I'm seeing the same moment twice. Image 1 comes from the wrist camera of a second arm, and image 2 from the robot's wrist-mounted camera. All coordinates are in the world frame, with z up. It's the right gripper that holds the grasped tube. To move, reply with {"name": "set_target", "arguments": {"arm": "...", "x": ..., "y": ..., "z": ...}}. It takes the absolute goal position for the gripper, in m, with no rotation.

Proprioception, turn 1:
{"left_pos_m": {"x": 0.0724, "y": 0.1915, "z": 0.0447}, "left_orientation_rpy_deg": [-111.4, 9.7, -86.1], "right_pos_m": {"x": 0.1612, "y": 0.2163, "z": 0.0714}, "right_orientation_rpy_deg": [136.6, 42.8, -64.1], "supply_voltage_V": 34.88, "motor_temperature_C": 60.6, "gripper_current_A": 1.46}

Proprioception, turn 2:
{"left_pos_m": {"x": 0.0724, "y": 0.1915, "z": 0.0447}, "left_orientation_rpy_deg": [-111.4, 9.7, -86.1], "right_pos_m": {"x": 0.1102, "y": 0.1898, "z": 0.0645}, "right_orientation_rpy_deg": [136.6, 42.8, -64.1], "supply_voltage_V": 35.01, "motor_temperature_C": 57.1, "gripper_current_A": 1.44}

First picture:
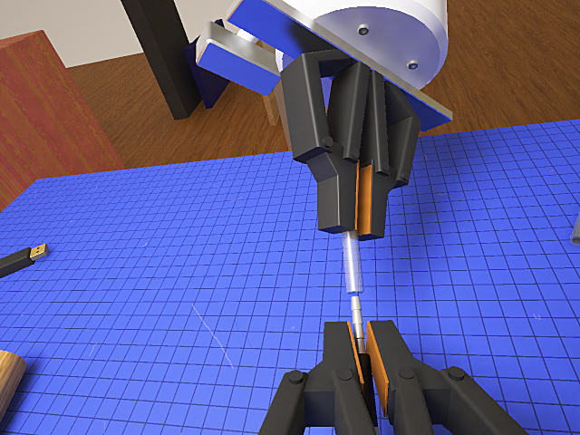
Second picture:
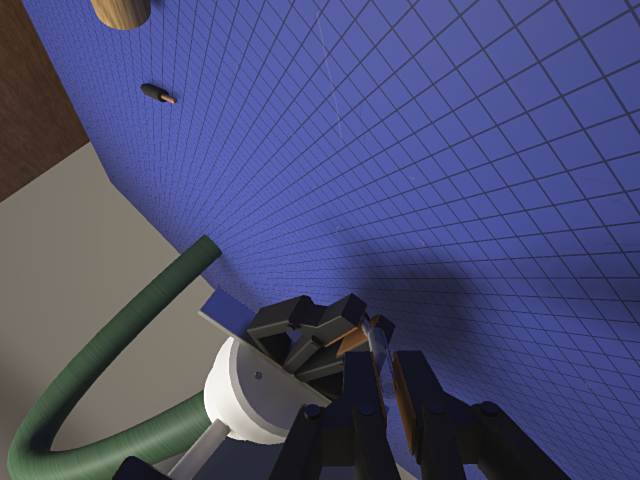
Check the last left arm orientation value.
[-111.4, 9.7, -86.1]

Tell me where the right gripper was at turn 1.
{"x": 0.1612, "y": 0.2163, "z": 0.0714}
